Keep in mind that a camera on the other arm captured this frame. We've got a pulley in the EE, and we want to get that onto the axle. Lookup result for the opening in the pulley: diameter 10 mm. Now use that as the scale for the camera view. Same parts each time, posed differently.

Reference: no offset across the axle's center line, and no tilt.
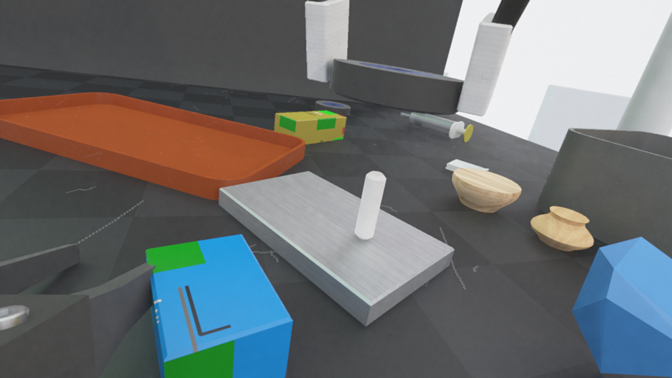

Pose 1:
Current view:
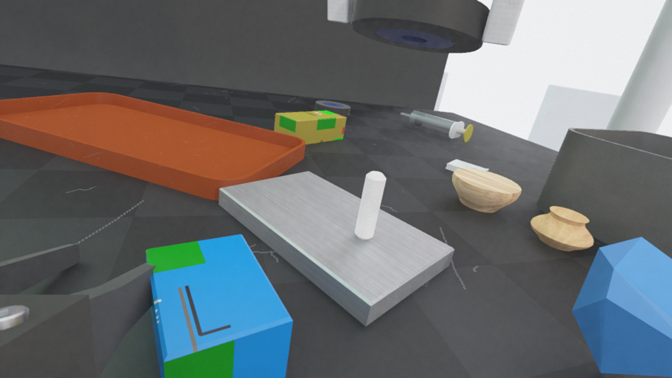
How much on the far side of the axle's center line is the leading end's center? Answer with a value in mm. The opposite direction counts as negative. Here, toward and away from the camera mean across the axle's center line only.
9.0
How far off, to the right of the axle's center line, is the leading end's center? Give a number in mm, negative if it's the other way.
2.8
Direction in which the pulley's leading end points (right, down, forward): [-0.18, 0.95, 0.27]

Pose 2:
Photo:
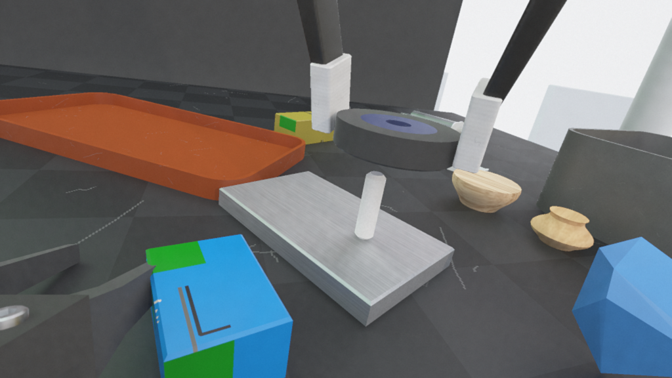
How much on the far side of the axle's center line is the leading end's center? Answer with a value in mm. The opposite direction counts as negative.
1.1
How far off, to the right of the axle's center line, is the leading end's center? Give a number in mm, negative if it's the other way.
4.0
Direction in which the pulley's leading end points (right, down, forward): [-0.15, 0.91, 0.39]

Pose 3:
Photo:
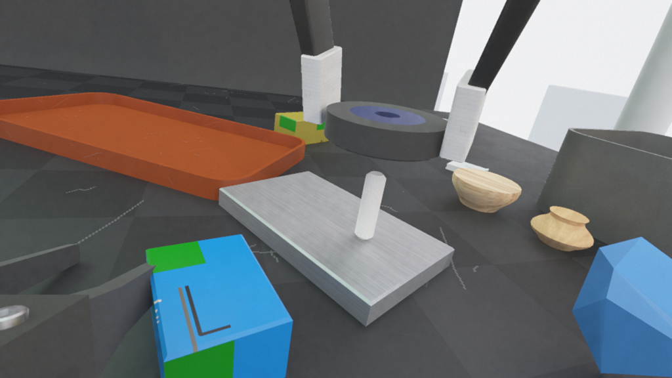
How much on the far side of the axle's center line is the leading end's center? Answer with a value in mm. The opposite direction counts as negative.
4.1
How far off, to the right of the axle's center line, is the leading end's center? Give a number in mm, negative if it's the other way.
-0.4
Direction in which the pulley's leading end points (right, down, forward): [-0.11, 0.90, 0.42]

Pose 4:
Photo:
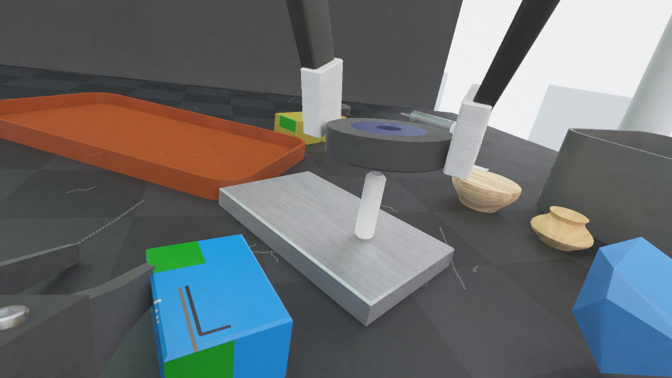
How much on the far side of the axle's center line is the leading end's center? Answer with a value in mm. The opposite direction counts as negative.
-0.8
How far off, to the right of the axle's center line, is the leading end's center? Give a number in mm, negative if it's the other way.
1.7
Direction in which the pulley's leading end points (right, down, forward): [-0.07, 0.94, 0.34]

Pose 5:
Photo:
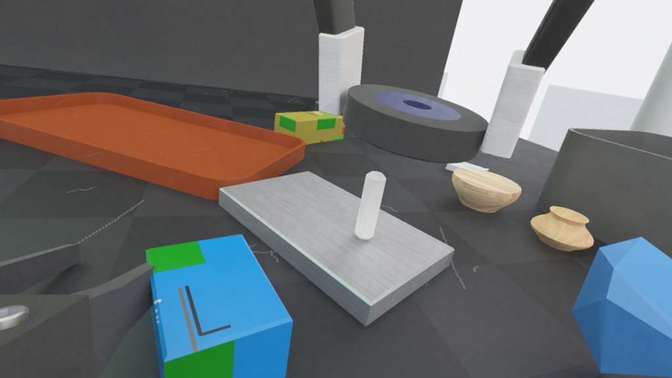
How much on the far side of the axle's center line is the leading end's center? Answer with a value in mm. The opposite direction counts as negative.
-9.2
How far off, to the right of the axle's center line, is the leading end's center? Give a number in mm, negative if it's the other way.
8.1
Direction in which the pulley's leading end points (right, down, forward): [-0.19, 0.86, 0.48]
